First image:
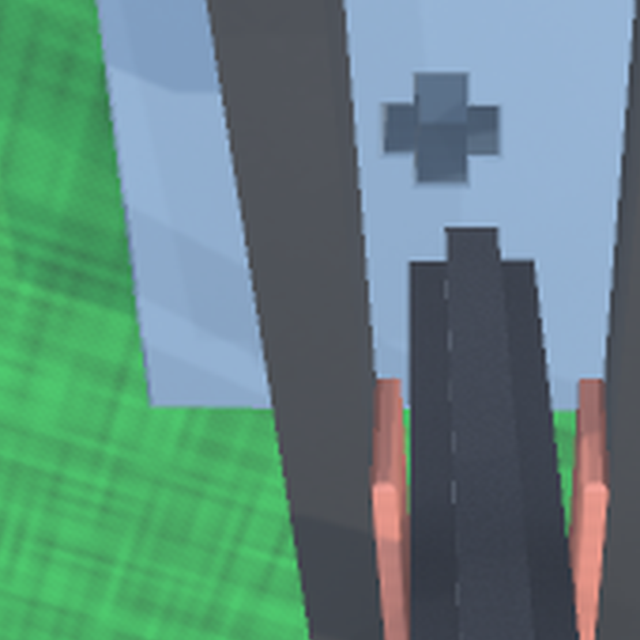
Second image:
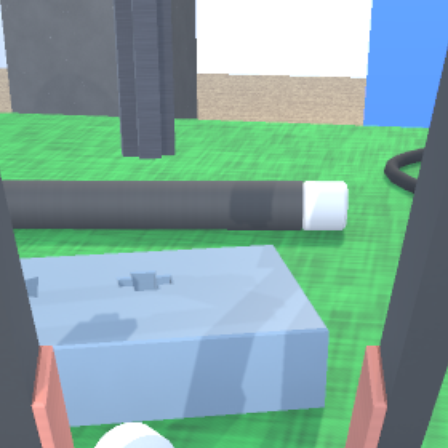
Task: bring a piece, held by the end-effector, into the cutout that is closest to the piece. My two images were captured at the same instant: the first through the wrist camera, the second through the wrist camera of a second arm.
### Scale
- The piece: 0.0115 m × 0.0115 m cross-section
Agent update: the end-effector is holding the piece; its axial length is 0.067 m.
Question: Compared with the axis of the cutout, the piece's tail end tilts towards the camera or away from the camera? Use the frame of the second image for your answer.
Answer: Away
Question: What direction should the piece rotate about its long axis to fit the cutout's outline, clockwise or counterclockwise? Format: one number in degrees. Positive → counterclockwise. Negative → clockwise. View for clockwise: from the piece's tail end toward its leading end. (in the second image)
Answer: -1
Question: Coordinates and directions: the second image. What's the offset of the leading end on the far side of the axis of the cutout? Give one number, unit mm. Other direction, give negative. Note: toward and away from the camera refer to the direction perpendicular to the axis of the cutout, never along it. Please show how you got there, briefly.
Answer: The second image: leading end at [148, 153], cutout at [144, 280]
The first image: leading end at [471, 283], cutout at [440, 131]
Let g be the gap along the axis, d the offset away from the second image's camera, and s the offset to the right in the second image
s ≈ 1.9 mm
In the second image it looks 27.5 mm out along the axis: 0.94 g + 0.34 d = 27.5
In the first image it looks 3.6 mm across the axis (right is positive): 1.0 d - 0.02 s = 3.6
Solving: g = 27.9 mm, d = 3.6 mm
So: 3.6
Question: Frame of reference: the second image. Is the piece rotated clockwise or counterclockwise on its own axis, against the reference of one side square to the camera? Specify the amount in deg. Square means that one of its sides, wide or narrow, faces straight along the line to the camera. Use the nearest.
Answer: Counterclockwise, 5°
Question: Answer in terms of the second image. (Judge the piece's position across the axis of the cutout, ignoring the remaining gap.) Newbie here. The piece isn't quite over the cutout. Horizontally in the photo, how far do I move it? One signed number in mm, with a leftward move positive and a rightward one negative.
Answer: +1.9 mm
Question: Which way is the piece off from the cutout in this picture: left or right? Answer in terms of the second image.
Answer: right
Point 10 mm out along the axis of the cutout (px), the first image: [438, 174]
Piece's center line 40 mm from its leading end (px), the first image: [487, 549]
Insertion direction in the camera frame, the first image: [0.00, -0.61, 0.79]
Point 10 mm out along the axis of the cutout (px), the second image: [143, 238]
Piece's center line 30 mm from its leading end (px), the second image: [141, 4]
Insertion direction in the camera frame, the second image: [0.01, 0.87, 0.50]
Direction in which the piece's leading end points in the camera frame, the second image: [0.01, 0.89, 0.46]
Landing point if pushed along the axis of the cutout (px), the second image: [153, 274]
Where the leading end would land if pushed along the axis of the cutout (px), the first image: [474, 151]
